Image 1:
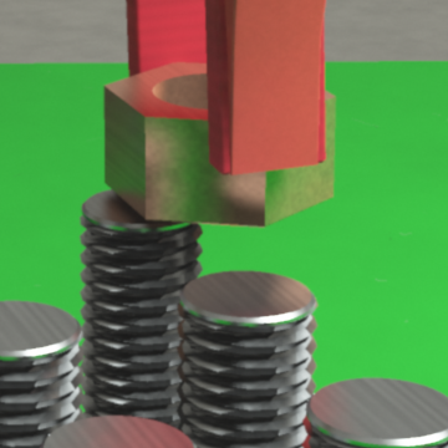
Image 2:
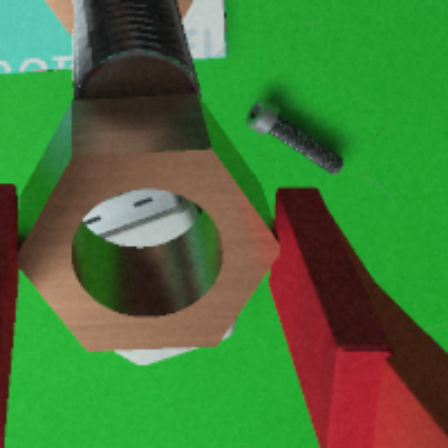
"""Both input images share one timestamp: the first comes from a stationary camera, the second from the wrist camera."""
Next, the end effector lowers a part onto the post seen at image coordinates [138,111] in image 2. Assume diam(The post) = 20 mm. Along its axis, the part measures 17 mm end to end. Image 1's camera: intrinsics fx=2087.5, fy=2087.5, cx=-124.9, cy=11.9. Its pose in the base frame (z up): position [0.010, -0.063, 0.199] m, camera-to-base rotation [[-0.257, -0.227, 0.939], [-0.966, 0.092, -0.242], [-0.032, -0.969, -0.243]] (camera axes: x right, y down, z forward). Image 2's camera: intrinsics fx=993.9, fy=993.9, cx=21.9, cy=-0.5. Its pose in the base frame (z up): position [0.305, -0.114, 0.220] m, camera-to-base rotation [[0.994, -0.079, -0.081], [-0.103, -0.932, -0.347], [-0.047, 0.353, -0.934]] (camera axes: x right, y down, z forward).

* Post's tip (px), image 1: [141, 205]
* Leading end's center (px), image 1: [217, 191]
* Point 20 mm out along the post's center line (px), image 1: [140, 86]
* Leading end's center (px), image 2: [139, 189]
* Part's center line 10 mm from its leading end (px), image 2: [143, 226]
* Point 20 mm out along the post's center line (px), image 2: [148, 180]
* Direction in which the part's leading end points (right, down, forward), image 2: [0.05, -0.35, 0.93]
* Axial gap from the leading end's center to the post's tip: 1 mm
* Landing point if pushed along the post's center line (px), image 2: [138, 185]
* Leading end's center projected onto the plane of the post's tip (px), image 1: [217, 197]
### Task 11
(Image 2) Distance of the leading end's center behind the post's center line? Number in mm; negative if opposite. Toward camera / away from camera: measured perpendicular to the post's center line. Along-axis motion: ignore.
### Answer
13
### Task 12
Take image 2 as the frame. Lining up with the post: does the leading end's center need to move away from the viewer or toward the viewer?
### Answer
Toward
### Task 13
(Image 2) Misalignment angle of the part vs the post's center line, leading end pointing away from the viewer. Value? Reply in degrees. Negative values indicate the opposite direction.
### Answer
0
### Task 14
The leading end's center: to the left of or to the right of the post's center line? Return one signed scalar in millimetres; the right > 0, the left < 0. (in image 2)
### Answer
-1
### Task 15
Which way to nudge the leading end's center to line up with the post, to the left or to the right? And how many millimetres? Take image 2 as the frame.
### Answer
1 mm right
